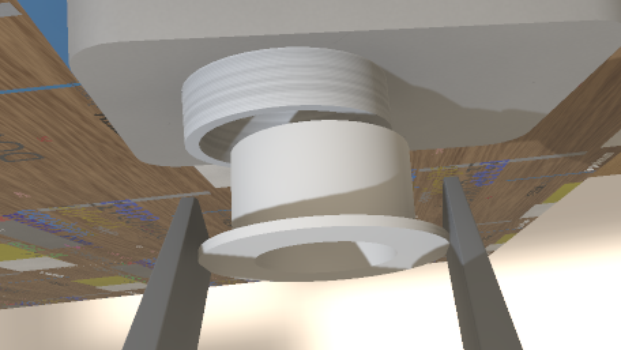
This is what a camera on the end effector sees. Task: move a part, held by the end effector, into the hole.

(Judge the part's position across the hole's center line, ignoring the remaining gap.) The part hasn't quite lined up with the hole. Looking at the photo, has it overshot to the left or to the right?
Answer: It has overshot to the right.

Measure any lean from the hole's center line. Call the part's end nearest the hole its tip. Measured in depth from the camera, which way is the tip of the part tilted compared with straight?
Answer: Away from the camera

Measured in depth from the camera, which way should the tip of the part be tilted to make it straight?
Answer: Toward the camera

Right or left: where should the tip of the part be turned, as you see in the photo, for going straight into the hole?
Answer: left

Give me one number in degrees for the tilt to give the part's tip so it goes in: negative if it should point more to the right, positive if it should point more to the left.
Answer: +2.3°

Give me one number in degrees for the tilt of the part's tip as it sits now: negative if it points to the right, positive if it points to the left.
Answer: -2.3°
